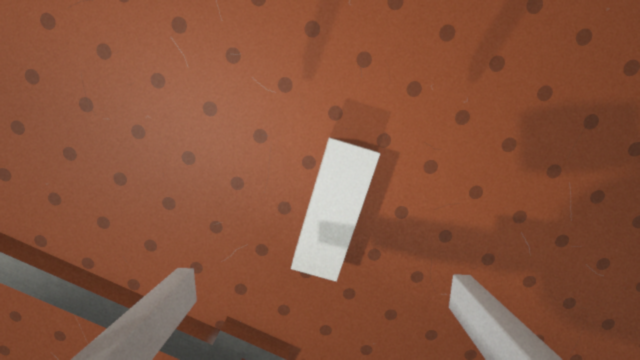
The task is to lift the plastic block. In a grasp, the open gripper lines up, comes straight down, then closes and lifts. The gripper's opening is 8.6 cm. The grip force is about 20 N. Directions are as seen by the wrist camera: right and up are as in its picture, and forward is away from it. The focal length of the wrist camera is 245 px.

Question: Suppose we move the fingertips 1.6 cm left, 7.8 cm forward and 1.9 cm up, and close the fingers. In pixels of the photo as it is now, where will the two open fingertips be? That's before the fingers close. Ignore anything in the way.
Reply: [231, 205] and [363, 208]

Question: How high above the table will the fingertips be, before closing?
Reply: 1.3 cm

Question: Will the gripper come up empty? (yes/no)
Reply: no
